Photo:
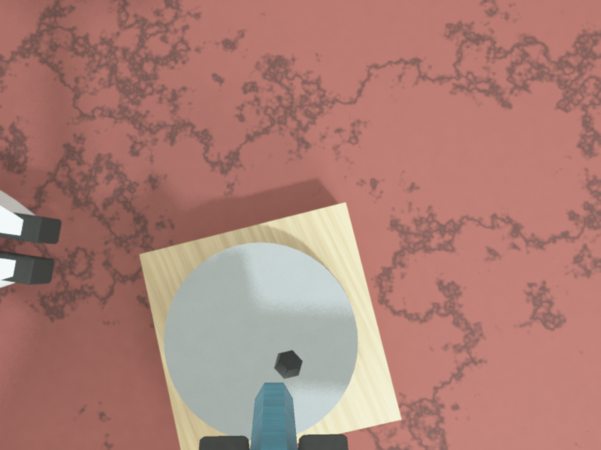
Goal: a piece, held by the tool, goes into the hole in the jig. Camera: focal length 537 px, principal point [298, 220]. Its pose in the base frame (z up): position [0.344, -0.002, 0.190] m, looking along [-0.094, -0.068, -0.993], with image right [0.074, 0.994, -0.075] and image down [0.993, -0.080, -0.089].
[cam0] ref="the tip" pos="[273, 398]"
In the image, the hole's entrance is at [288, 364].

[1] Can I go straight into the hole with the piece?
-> No. Tilt the piece's rear end 7 deg to the left and 7 deg toward the top of the picture, pivoting on its tip. Roll it 14 deg anticlockwise, as seen from its rear end. Move the piece 1.1 mm toward the top of the picture. Then guide it straight in.
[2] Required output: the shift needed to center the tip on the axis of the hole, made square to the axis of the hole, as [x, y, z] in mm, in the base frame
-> [-1.1, -0.2, 0.0]
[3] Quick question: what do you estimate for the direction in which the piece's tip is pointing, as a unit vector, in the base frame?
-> [-0.13, -0.11, -0.99]
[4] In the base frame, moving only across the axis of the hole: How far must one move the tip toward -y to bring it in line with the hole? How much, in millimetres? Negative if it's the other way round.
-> 0.2
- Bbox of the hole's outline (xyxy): [274, 350, 302, 378]
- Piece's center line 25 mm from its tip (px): [273, 441]
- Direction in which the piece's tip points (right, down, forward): [-0.04, -0.04, 1.00]
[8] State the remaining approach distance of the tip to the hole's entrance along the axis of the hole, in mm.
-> Hard to tell from nearly end-on: probably 36 to 56 mm. A look from the side would help.
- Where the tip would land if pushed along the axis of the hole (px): [289, 367]
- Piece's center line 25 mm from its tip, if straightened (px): [259, 426]
